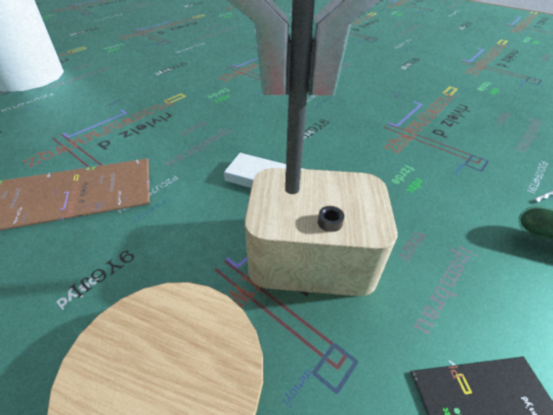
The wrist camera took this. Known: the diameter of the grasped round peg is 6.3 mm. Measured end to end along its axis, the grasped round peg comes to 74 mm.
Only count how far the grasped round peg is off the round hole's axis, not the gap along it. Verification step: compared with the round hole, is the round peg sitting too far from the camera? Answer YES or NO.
YES
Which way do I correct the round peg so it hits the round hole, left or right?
right
